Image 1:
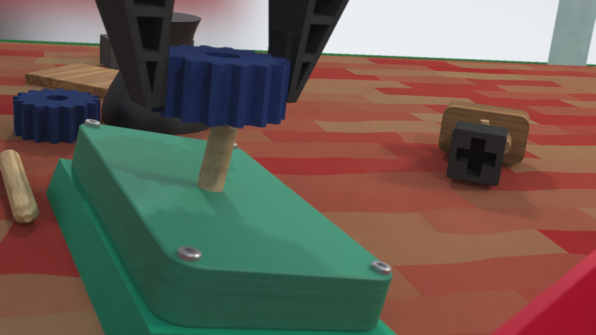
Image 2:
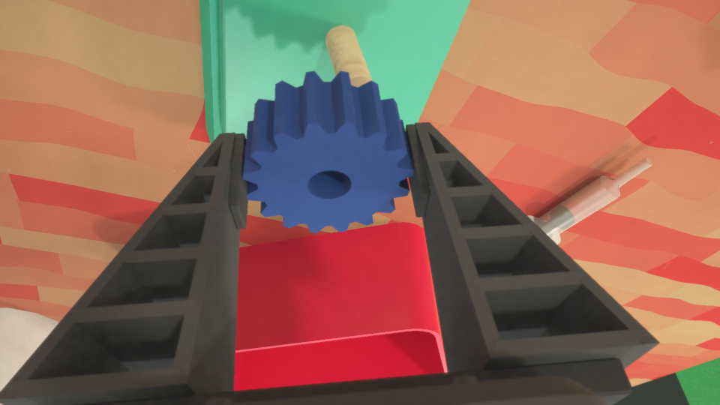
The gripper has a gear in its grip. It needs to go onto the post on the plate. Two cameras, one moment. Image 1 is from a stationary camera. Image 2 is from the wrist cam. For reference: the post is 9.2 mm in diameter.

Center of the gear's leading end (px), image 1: (218, 112)
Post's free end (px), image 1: (225, 125)
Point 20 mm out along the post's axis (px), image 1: (239, 67)
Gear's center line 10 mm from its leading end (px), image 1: (220, 81)
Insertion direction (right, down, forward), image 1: [-0.26, 0.94, 0.22]
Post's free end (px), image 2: (357, 89)
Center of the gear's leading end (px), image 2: (326, 134)
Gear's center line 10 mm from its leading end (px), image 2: (328, 161)
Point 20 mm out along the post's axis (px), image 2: (376, 144)
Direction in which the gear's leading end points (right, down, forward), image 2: [-0.09, -0.79, 0.61]
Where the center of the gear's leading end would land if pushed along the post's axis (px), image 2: (322, 119)
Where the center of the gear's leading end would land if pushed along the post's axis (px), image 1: (213, 130)
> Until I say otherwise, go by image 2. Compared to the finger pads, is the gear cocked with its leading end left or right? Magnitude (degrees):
0°
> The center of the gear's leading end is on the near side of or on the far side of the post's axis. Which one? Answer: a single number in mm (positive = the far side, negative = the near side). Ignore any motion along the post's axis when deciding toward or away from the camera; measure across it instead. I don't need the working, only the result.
6.8
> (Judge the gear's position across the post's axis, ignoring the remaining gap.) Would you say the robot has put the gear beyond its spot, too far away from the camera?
Yes
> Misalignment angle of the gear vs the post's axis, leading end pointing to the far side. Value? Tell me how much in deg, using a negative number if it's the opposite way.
5
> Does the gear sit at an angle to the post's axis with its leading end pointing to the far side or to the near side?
Far side
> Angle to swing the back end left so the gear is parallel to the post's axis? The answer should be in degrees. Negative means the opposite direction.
-8
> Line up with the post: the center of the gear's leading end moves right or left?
Right
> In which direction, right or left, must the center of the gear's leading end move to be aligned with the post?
Right
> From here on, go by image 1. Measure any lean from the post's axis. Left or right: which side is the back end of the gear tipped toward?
Left
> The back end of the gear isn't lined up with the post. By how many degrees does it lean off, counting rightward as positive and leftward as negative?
-9°
